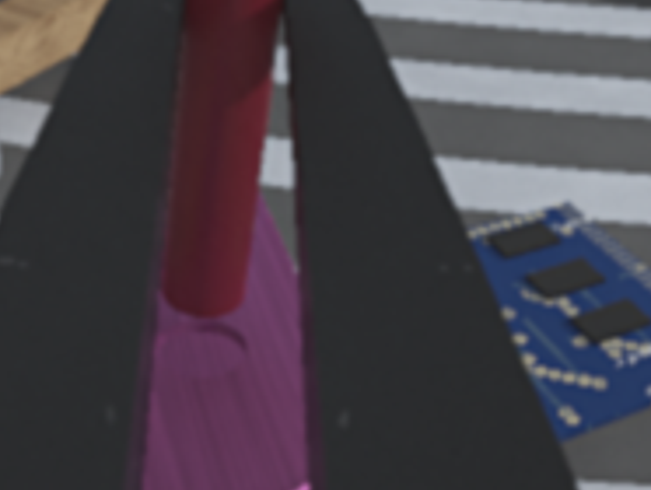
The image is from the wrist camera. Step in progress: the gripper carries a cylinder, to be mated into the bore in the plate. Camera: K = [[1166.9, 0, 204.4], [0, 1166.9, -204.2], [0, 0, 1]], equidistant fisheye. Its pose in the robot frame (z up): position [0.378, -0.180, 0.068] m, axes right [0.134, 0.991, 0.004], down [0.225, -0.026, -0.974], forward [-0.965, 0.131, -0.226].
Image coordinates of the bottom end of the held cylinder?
[202, 298]
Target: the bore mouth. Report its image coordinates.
[200, 347]
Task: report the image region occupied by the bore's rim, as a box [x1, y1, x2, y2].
[154, 319, 246, 377]
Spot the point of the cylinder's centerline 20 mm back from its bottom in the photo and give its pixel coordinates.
[215, 172]
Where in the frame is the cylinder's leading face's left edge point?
[171, 296]
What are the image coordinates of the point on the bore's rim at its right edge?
[246, 347]
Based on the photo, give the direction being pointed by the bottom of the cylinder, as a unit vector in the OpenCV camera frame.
[-0.08, 0.95, 0.30]
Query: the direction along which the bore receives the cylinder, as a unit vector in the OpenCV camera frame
[0.00, 0.97, 0.23]
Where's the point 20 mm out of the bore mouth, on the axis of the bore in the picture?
[201, 215]
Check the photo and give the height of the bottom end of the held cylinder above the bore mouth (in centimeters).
0.39
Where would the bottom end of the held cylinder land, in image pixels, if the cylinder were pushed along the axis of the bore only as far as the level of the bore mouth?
[201, 322]
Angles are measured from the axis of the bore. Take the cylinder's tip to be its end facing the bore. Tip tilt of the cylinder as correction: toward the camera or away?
As correction, the tip should be tilted 5° toward the camera.
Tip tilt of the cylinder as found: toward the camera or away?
As found, the tip is tilted 5° away from the camera.
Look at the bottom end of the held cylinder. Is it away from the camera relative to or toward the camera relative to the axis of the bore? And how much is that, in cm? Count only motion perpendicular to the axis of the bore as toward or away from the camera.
0.51 cm away
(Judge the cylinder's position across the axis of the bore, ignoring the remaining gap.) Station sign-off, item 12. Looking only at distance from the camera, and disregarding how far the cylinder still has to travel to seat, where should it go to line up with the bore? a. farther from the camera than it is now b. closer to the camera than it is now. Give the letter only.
b
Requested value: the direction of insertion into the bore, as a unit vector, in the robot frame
[0.00, 0.00, -1.00]
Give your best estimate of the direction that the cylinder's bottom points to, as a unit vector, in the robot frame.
[-0.09, -0.07, -0.99]
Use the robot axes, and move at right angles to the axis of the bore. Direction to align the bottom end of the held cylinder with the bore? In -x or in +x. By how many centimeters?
0.50 cm +x
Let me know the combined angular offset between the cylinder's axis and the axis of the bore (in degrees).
6
